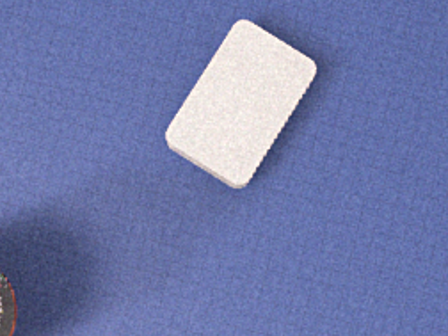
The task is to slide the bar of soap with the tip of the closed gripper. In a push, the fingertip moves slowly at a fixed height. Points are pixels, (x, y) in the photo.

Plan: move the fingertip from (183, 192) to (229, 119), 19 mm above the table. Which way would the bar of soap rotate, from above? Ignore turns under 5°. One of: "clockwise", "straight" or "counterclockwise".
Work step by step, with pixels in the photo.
In the photo, it goes mostly up.
The center of mass is at (240, 104).
The push's line passes through the center of mass.
Pushing up, through the center of mass, slides it with almost no turn.
Answer: straight
